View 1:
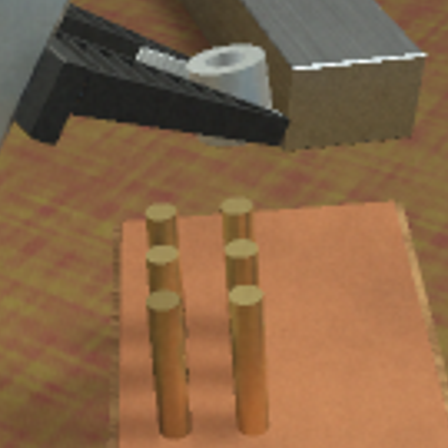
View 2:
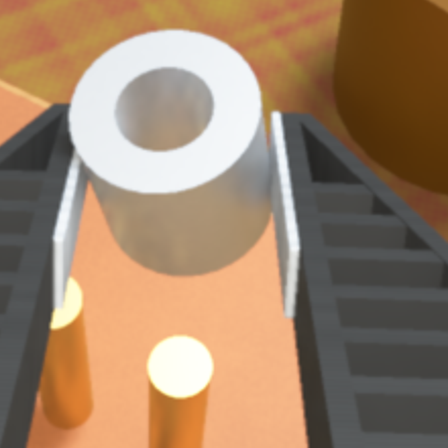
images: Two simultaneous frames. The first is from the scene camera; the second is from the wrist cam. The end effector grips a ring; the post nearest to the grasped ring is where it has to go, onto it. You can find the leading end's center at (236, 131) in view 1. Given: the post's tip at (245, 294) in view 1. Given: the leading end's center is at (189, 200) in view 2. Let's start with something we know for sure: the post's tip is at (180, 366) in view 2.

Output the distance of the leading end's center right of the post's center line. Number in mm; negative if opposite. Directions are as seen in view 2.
0.0

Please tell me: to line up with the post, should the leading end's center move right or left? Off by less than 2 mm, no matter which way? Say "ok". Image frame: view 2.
ok

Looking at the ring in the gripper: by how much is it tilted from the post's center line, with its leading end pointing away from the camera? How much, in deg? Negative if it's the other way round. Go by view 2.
+0.8

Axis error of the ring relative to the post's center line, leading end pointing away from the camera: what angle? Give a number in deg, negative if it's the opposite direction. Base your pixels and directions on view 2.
+0.8

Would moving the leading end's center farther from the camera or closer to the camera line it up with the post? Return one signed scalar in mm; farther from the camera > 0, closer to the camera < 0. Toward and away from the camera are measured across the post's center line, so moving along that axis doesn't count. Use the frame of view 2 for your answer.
0.0

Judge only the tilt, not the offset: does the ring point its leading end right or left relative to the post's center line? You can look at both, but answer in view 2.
right
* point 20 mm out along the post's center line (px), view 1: (241, 226)
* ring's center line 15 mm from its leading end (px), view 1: (226, 70)
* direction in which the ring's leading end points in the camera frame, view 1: [0.23, 0.88, 0.43]
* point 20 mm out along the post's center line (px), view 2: (183, 305)
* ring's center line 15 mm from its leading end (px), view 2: (168, 123)
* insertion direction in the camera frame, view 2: [-0.05, 0.52, 0.85]
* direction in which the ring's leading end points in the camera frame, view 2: [0.11, 0.51, 0.85]
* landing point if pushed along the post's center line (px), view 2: (180, 366)
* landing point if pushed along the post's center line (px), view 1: (245, 294)
